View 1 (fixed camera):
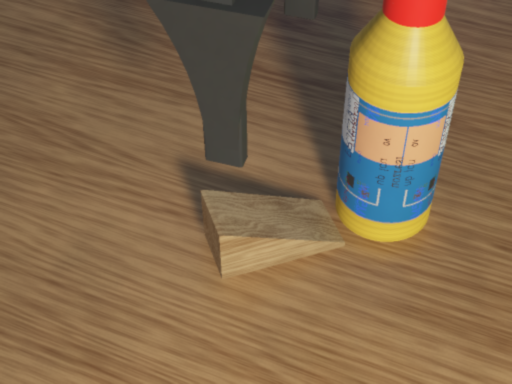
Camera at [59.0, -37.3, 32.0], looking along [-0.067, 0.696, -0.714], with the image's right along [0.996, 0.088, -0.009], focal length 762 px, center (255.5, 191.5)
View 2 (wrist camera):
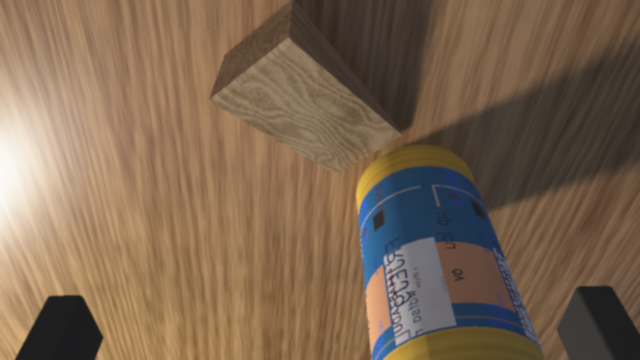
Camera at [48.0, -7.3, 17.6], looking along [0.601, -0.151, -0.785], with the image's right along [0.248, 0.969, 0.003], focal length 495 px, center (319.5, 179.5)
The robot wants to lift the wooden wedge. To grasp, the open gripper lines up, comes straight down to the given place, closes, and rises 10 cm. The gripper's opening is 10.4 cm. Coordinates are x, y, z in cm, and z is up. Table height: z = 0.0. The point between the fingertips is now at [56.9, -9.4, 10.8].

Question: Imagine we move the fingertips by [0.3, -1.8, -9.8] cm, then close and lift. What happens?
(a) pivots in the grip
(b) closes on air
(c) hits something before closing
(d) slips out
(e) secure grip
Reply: d

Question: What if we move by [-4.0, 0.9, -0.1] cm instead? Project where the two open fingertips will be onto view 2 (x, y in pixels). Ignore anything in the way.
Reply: [24, 165] and [630, 153]
